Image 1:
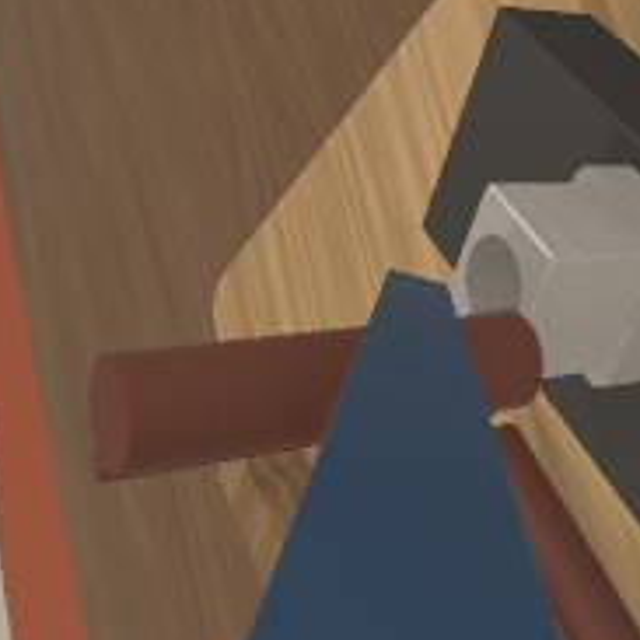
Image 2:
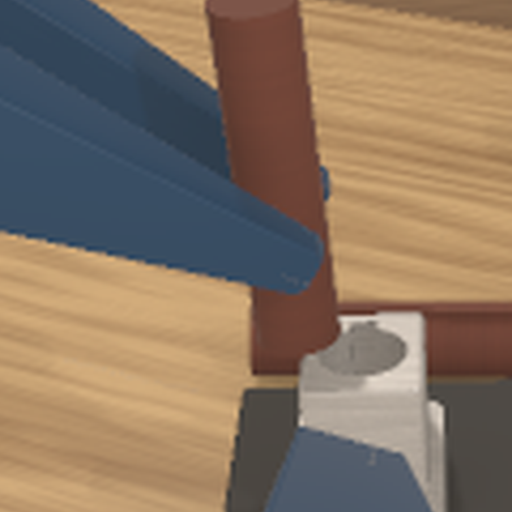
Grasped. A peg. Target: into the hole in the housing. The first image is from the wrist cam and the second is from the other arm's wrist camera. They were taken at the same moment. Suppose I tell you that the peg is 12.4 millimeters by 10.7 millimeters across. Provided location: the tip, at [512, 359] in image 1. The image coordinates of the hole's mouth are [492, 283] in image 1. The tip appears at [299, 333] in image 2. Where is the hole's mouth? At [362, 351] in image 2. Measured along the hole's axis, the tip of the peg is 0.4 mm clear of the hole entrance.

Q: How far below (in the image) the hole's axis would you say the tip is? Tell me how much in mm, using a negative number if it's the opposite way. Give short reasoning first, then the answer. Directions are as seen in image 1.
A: Tip at [512, 359], hole at [492, 283]
Gap along the axis ≈ 0.4 mm
Pushed straight in, it lands at [515, 359]
Its miss has a component of 77.5 px down in the image
Scale that way ≈ 8.94 px/mm
Offset = 77.5 / 8.94 = 8.7 mm
Answer: 8.7
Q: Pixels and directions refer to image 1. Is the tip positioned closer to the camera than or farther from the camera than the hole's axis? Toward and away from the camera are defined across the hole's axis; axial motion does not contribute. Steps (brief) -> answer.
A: Image 1: tip at [512, 359], hole at [492, 283]
Image 2: tip at [299, 333], hole at [362, 351]
Let g be the gap along the axis, d the offset away from image 1's camera, and s the offset downward in image 1
s ≈ 8.7 mm
In image 1 it looks -1.6 mm out along the axis: 0.82 g + 0.57 d - 0.02 s = -1.6
In image 2 it looks -7.8 mm across the axis (right is positive): 0.78 d - 0.63 s = -7.8
Solving: g = 0.3 mm, d = -3.0 mm
Answer: closer
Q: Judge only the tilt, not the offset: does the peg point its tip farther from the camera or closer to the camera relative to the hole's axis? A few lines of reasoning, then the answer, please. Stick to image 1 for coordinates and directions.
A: If it were straight, the peg would be seen about 55° from end-on
It's seen about 52° from end-on
Its back end leans 55 - 52 = 3° closer to the camera, so its tip points farther from the camera
Answer: farther
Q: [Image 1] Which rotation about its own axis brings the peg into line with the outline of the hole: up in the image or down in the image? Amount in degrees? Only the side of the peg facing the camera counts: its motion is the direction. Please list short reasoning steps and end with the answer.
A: Across its tip, its midline runs from [488, 328] to [538, 392]
Matched to the hole, that would run from [488, 328] to [538, 392]
So it's rolled about 0°
Answer: 0 degrees
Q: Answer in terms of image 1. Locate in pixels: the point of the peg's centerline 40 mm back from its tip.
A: [163, 406]
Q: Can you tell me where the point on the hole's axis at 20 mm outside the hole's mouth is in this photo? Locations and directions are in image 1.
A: [335, 295]
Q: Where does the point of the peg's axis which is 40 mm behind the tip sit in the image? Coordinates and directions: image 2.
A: [257, 39]
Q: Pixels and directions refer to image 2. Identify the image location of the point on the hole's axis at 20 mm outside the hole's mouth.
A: [352, 208]
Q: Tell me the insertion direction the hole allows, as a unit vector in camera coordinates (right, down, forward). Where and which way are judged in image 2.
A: [0.05, 0.83, 0.56]
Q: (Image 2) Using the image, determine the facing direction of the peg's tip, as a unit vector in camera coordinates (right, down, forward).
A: [0.09, 0.81, 0.58]
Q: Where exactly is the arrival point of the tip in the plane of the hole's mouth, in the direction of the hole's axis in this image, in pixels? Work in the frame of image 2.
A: [299, 335]
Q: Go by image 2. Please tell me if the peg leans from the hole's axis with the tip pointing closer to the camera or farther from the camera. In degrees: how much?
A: farther, 1 degree
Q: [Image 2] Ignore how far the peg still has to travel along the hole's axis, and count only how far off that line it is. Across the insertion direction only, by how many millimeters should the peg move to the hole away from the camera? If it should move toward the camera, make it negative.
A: -5.0 mm
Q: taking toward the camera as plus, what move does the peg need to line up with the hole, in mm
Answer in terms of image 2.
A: +5.0 mm
